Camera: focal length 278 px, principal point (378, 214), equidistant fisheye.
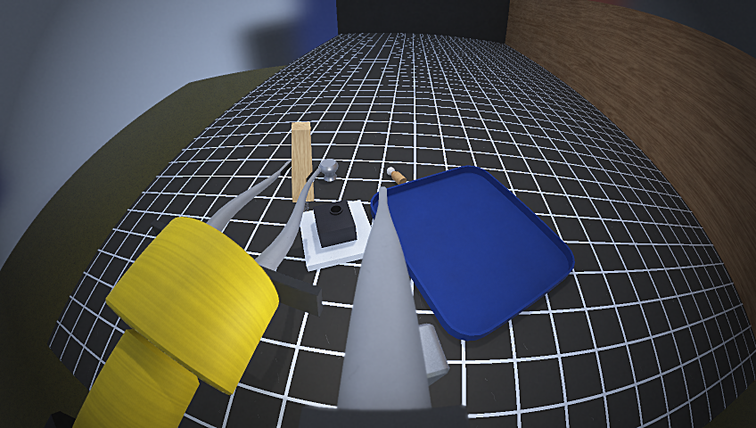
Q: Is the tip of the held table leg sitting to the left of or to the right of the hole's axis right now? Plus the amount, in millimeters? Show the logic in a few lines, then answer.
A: Tip at (303, 209), hole at (335, 209)
Gap along the axis ≈ 13.4 mm
Pushed straight in, it lands at (306, 218)
Its miss has a component of 30.9 px to the left
Scale that way ≈ 0.98 px/mm
Offset = 30.9 / 0.98 = 31.5 mm
Answer: Left, 31.5 mm
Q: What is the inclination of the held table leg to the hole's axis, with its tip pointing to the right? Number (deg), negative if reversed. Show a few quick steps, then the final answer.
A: Tip at (303, 209)
50 mm back along its center line: (301, 165)
If it were straight, that would be at (292, 166)
The difference has a component of 8.9 px to the right
At about 1.15 px/mm, that's 8.9 / 1.15 = 7.7 mm
Its top leans asin(7.7 / 50) = 9° that way, so its tip points to the left
Answer: -9
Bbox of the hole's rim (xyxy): [330, 205, 341, 212]
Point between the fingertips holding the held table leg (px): (304, 165)
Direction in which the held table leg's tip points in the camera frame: [-0.13, 0.74, 0.66]
